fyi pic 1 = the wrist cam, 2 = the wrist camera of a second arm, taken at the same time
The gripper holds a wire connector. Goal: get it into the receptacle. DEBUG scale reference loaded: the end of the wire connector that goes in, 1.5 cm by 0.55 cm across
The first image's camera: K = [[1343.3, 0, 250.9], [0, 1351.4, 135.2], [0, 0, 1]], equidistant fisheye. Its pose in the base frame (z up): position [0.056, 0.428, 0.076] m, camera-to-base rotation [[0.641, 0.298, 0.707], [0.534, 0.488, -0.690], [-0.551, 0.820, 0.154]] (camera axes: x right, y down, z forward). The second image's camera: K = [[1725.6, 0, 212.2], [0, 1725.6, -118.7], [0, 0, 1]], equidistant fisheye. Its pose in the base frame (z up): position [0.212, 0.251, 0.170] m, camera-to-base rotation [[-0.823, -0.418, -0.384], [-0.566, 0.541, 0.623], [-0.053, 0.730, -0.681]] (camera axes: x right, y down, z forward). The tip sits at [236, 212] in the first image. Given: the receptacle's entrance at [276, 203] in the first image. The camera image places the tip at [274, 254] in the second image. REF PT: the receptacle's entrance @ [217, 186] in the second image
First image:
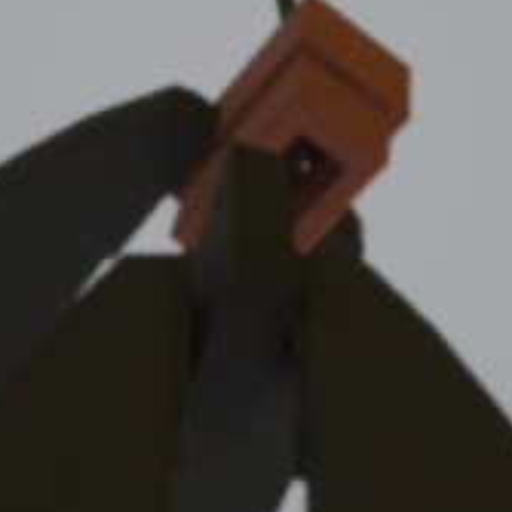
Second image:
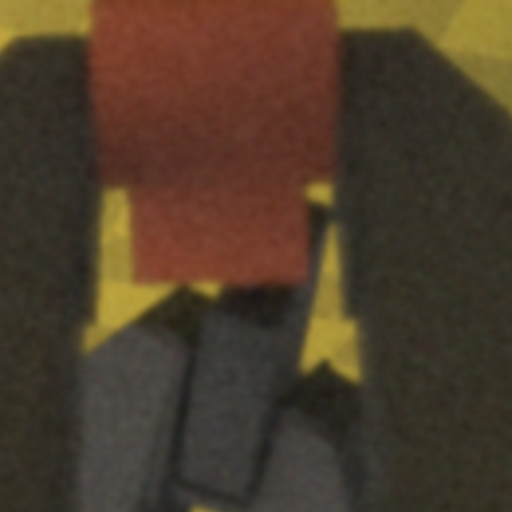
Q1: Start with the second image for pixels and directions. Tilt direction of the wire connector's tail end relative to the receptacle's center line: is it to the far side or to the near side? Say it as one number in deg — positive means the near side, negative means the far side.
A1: -2.0
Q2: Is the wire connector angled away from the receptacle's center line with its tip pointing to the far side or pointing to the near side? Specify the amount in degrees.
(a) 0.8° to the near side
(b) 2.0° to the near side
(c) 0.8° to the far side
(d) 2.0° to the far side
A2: b
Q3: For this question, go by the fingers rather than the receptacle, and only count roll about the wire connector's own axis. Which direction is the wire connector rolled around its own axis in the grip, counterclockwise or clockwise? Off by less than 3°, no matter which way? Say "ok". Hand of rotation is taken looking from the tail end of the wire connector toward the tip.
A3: Clockwise
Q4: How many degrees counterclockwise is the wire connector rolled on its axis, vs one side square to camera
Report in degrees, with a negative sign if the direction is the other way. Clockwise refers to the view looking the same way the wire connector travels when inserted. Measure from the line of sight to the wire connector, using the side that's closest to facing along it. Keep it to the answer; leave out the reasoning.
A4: 10.4
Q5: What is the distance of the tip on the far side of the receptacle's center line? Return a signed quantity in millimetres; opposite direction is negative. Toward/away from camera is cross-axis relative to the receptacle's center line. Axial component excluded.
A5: 0.4
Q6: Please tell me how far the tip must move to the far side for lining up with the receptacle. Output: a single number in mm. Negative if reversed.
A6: -0.4
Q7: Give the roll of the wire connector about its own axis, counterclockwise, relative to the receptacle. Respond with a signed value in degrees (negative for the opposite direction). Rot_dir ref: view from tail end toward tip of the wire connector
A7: 20.0
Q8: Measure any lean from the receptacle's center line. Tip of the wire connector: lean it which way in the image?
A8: Left
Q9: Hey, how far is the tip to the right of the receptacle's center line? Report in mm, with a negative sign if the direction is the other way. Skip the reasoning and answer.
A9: 4.2
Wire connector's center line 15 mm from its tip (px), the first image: [237, 306]
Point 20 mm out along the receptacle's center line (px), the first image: [254, 314]
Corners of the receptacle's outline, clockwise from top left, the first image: [300, 131], [348, 168], [253, 270], [206, 237]
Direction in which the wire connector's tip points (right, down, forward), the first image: [-0.01, -0.48, 0.88]
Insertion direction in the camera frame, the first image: [0.11, -0.44, 0.89]
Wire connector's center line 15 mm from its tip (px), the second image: [250, 382]
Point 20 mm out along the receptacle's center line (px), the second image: [221, 373]
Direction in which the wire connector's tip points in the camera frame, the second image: [0.11, -0.84, -0.53]
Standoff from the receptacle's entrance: 7.2 mm
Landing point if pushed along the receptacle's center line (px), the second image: [274, 181]
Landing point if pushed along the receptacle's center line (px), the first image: [244, 176]
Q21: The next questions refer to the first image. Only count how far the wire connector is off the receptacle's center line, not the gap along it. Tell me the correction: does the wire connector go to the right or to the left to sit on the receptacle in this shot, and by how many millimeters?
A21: To the right, 3.6 millimeters
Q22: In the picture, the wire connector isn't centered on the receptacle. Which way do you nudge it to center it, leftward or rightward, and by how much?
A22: Rightward, 3.6 mm
